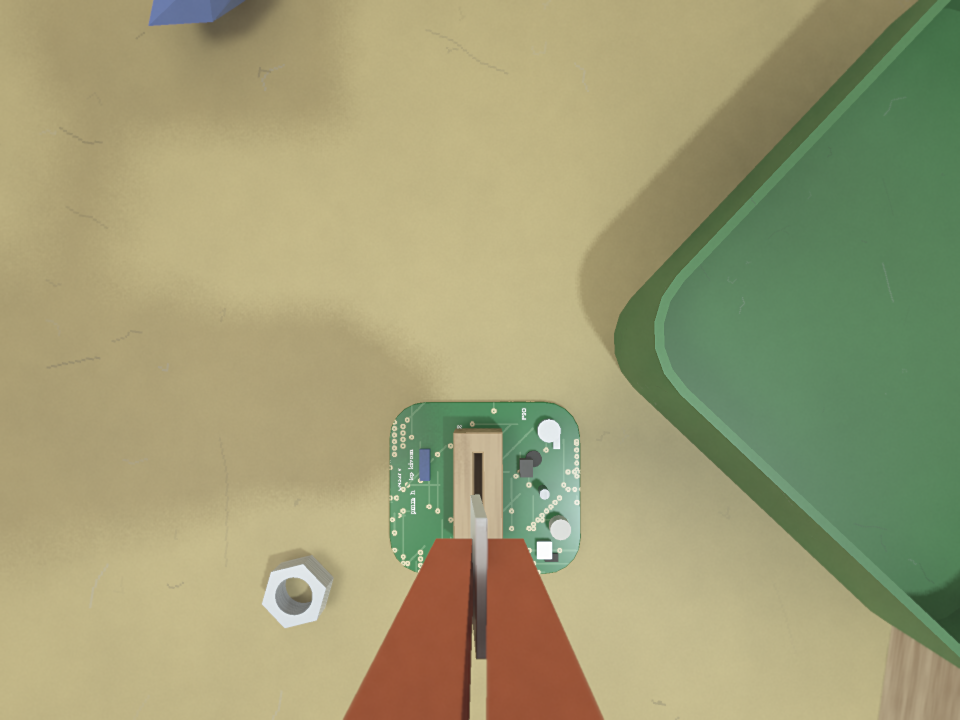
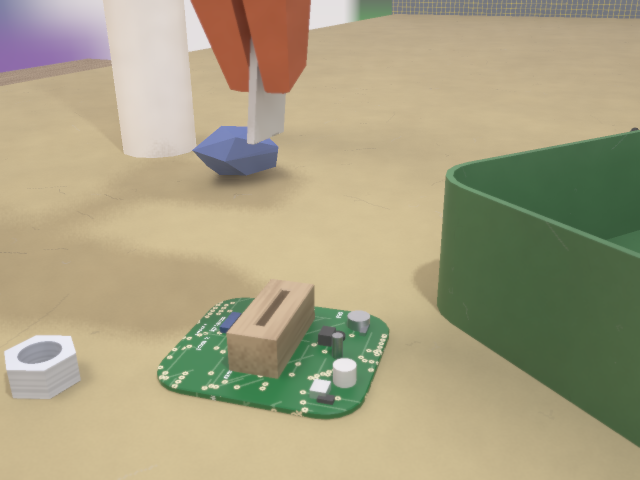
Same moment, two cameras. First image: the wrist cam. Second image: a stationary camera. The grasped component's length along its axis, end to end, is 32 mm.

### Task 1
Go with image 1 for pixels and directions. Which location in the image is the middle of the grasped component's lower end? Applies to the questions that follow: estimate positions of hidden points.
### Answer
(475, 547)
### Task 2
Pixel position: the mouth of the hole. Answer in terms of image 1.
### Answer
(478, 491)
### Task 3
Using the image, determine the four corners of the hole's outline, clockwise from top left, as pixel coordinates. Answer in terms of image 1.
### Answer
(473, 453), (482, 453), (482, 529), (473, 529)
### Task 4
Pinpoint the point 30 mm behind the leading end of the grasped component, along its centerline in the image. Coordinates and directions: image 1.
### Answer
(481, 584)
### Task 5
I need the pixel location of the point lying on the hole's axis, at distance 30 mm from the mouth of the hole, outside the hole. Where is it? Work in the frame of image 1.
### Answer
(475, 514)
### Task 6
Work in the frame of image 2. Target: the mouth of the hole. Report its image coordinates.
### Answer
(273, 306)
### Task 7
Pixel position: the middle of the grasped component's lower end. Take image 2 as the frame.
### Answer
(266, 137)
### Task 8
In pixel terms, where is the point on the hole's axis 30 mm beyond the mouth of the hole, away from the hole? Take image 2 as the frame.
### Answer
(269, 219)
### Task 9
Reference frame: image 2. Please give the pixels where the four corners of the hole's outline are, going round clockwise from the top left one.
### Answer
(282, 288), (290, 289), (263, 325), (254, 324)
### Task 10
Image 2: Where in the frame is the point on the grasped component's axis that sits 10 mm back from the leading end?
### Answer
(267, 102)
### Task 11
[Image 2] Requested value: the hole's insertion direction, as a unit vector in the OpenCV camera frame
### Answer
[0.01, 0.92, 0.38]
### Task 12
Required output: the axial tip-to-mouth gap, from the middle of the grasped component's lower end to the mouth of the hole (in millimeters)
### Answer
55.7 mm
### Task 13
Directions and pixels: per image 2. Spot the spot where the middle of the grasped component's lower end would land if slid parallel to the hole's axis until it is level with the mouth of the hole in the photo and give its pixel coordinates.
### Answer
(273, 307)
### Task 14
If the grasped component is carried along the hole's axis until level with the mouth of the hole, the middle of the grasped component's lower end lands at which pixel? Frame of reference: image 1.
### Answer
(479, 494)
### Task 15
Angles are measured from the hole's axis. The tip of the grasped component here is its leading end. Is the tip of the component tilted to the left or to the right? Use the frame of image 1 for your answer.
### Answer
The tip is tilted to the left.
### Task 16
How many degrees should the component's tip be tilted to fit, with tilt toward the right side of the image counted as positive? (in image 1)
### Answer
3.4°
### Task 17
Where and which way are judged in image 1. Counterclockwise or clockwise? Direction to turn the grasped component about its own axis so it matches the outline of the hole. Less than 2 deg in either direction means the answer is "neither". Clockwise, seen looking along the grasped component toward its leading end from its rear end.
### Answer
neither
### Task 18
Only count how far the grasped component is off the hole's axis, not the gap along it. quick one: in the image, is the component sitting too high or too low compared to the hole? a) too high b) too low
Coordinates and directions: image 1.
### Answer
b
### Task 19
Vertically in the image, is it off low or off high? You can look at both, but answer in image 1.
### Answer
Low
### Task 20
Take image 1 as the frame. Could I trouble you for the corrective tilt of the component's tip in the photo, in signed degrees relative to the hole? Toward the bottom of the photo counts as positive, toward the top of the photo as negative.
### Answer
-5.0°
